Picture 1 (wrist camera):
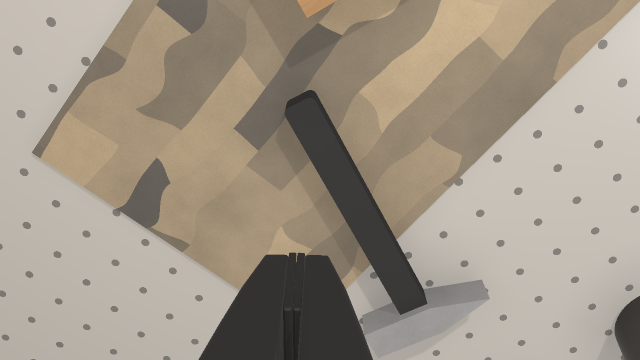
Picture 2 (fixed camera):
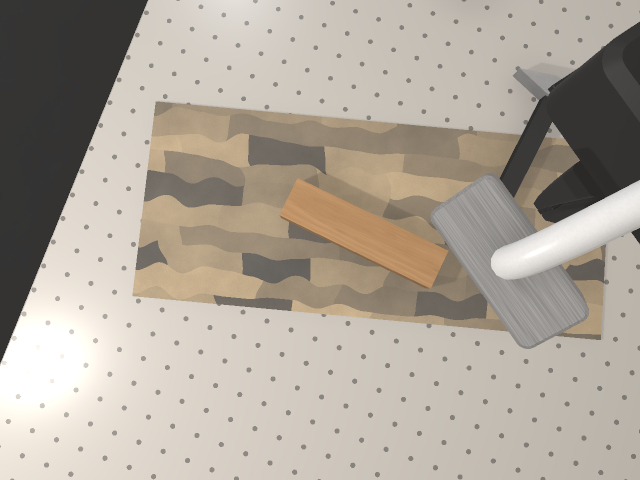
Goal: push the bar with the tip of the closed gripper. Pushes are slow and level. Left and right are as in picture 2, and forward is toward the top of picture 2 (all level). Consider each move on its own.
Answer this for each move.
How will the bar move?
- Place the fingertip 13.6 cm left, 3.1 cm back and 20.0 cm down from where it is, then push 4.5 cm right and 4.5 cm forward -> It slides, and turns clockwise by about 30° (seen from above).
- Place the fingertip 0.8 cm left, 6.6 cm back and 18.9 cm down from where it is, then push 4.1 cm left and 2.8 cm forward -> It slides along with almost no turn.
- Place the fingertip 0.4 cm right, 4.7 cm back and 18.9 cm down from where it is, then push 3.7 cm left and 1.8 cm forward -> It slides along with almost no turn.
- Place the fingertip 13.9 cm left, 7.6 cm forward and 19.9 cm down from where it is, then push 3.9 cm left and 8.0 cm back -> It slides, and turns counterclockwise by about 35° (seen from above).
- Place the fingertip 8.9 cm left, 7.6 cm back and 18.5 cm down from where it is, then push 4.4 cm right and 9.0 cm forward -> It slides, and turns counterclockwise by about 40° (seen from above).
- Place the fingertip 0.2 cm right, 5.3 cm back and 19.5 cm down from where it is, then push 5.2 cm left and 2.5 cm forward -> It slides along with almost no turn.
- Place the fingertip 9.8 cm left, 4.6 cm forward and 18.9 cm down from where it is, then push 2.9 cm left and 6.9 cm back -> It slides, and turns counterclockwise by about 40° (seen from above).
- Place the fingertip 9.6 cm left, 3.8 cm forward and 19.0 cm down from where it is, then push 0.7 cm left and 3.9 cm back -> It slides along with almost no turn.
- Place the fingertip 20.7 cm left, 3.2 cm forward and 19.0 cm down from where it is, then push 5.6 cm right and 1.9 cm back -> It slides along with almost no turn.
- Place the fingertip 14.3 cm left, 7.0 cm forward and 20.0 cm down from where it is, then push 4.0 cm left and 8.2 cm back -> It slides, and turns counterclockwise by about 40° (seen from above).
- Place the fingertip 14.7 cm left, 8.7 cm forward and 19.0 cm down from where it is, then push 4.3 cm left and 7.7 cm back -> It slides, and turns counterclockwise by about 30° (seen from above).
